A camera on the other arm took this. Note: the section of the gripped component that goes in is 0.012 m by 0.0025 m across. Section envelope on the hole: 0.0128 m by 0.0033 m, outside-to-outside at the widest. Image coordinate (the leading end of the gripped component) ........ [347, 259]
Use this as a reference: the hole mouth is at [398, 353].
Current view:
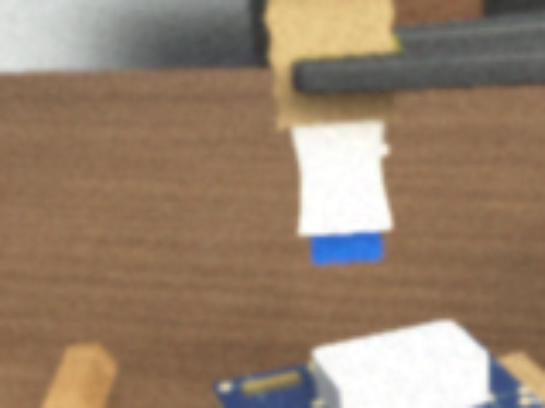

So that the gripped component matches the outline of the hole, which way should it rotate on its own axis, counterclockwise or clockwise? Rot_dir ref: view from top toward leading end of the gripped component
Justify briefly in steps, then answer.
Across its leading end, its midline runs from [314, 261] to [380, 256]
Matched to the hole, that would run from [316, 265] to [378, 253]
So it's rolled about 18° clockwise
Final answer: counterclockwise

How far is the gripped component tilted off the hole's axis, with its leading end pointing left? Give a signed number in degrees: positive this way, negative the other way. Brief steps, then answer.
Leading end at [347, 259]
30 mm back along its center line: [335, 83]
If it were straight, that would be at [334, 83]
The difference has a component of 0.9 px right
At about 6.23 px/mm, that's 0.9 / 6.23 = 0.1 mm
Its top leans asin(0.1 / 30) = 0° that way
Final answer: 0

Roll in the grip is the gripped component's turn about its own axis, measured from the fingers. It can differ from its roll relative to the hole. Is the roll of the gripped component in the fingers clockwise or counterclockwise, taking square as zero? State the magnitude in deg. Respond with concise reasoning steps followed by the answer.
Across its leading end, its midline runs from [314, 261] to [380, 256]
Square in the fingers, that would run from [314, 261] to [380, 256]
So it's rolled about 0°
Final answer: 0°

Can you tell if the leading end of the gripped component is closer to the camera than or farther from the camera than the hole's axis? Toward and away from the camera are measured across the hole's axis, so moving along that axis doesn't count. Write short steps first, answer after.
Leading end at [347, 259], hole at [398, 353]
Gap along the axis ≈ 6.9 mm
Pushed straight in, it lands at [350, 295]
Its miss has a component of 60.4 px farther from the camera
Scale that way ≈ 2.5 px/mm
Offset = 60.4 / 2.5 = 24.2 mm
Final answer: farther

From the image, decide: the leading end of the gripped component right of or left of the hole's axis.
left

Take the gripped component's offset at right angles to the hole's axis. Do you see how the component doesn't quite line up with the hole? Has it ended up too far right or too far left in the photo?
It's ended up too far left.
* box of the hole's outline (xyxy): [356, 340, 440, 366]
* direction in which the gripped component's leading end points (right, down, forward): [0.06, 0.87, 0.49]
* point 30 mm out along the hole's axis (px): [388, 166]
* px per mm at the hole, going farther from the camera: 2.8
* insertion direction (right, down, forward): [0.06, 0.87, 0.49]
